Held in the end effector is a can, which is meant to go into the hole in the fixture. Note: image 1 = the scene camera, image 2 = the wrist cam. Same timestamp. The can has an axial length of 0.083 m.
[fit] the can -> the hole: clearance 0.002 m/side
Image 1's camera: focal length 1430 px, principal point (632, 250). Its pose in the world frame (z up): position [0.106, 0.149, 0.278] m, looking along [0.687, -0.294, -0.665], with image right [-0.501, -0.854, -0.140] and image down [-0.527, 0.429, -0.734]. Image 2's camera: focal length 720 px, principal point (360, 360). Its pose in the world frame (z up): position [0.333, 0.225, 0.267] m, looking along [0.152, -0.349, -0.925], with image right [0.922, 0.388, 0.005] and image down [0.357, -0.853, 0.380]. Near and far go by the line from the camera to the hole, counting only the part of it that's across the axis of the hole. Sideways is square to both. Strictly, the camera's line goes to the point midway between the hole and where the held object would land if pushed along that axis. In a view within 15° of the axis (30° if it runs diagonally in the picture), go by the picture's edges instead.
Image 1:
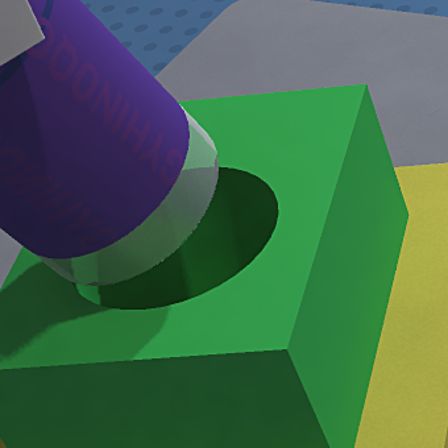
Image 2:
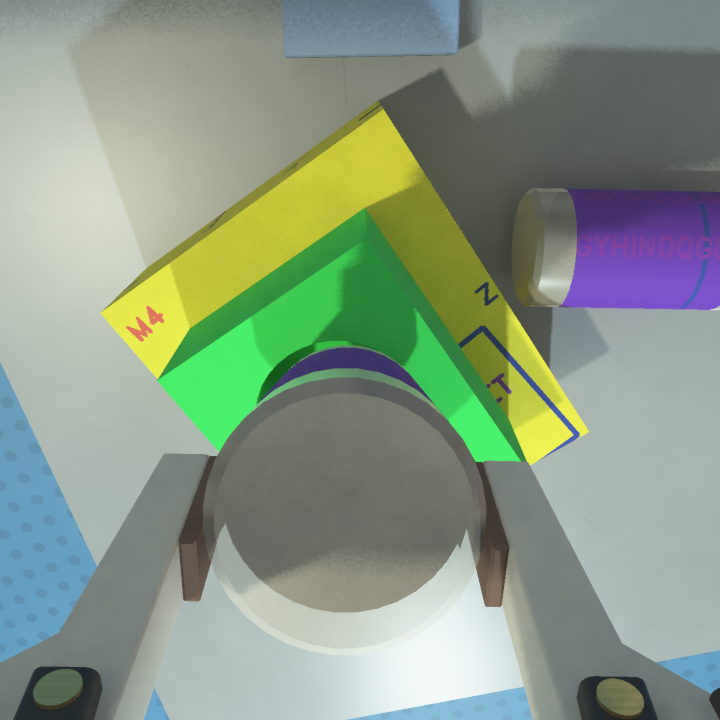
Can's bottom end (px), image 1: (136, 204)
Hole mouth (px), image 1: (173, 234)
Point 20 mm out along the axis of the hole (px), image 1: (138, 160)
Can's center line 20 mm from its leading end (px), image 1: (75, 148)
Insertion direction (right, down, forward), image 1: [0.14, 0.73, 0.67]
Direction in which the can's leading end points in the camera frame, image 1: [0.32, 0.52, 0.79]
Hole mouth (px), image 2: (338, 418)
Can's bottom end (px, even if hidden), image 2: (347, 424)
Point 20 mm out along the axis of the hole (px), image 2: (336, 455)
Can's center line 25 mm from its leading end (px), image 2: (346, 443)
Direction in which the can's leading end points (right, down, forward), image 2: [-0.01, -0.08, 1.00]
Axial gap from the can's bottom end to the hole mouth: 1.0 cm
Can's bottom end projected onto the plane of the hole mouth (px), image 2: (347, 407)
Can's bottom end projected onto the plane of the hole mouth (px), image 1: (153, 240)
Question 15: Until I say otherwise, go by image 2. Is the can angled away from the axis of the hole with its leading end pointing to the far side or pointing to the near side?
Far side
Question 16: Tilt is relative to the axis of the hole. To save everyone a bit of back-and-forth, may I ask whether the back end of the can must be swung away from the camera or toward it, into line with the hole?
Away
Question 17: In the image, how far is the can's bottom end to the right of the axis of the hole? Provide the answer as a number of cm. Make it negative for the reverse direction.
0.2
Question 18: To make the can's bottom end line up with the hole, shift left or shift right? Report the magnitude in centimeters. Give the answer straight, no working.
0.2 cm left
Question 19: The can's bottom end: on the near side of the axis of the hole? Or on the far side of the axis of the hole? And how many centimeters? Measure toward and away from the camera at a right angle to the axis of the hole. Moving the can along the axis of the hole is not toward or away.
0.3 cm to the near side
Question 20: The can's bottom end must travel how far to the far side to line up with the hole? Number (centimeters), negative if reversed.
0.3
